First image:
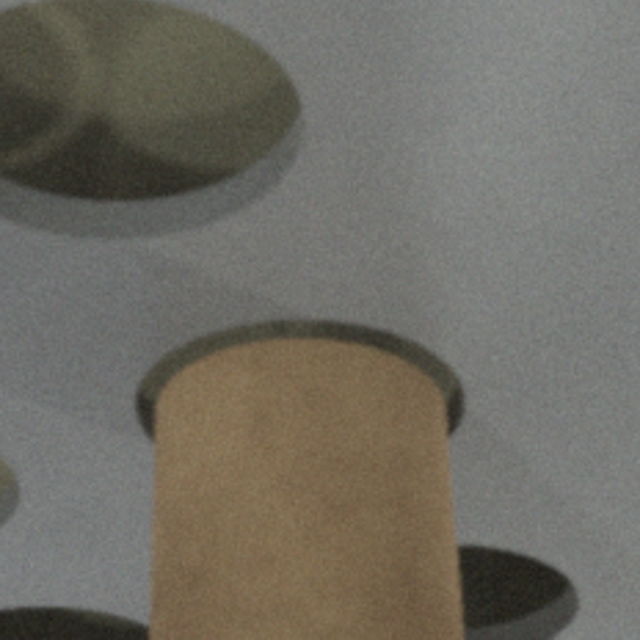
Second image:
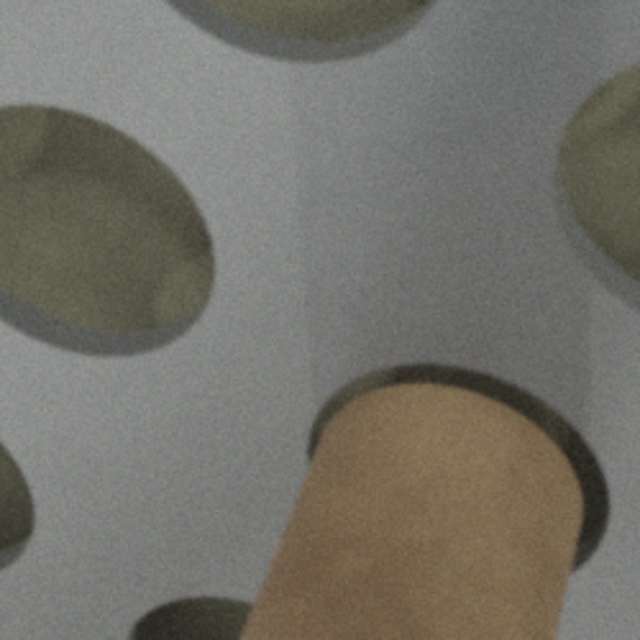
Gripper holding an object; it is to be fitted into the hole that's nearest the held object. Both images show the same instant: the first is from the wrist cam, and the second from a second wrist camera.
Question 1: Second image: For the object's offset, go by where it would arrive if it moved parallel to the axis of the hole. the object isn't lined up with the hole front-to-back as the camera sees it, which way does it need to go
forward, toward the camera
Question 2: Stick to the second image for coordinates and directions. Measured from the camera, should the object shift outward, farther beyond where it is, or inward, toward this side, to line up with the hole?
Inward
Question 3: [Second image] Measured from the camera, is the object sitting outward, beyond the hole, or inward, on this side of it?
Outward
